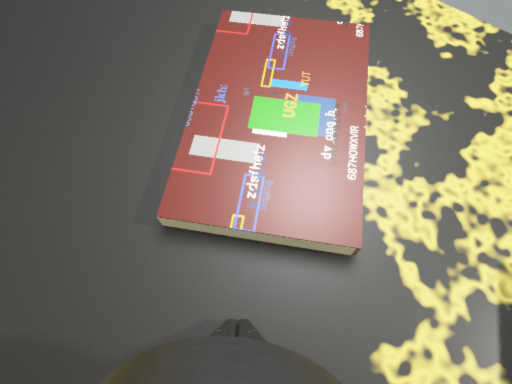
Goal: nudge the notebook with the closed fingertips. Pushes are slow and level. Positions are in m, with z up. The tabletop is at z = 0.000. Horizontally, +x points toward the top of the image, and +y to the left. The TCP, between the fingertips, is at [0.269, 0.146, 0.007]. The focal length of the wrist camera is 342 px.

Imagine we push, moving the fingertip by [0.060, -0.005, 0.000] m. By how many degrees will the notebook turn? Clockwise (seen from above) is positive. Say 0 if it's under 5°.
0
